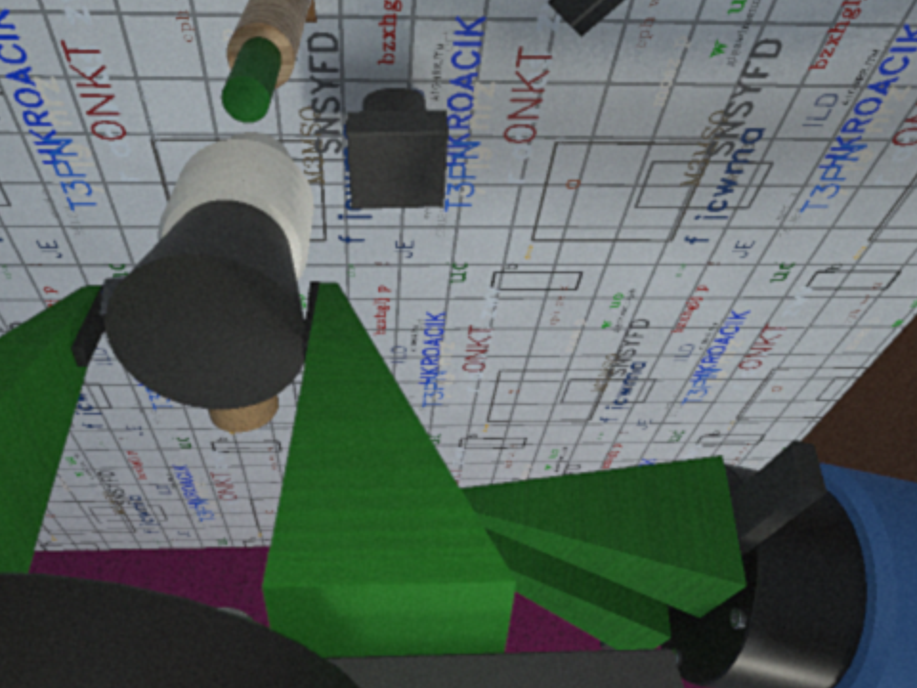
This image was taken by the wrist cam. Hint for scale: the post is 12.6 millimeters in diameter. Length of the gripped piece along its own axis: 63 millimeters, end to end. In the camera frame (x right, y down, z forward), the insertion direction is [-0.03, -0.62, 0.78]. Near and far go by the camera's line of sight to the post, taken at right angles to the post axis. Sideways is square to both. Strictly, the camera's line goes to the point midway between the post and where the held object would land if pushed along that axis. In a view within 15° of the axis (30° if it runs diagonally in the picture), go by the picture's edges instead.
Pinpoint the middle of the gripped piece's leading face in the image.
(255, 167)

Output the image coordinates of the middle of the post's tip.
(245, 100)

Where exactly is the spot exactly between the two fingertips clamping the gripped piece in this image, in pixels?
(213, 290)

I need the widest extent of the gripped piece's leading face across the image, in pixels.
79 px

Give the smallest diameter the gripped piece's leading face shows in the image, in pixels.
68 px

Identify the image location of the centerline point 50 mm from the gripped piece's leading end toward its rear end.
(221, 291)

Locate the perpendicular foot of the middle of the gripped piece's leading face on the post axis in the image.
(228, 148)

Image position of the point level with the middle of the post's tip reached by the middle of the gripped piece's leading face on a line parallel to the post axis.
(269, 117)

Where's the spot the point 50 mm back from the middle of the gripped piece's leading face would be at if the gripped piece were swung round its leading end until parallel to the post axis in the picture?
(221, 291)

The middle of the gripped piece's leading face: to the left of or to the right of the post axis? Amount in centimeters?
Right, 0.71 cm

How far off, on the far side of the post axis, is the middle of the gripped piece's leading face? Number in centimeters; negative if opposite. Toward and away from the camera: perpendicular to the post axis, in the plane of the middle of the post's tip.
0.21
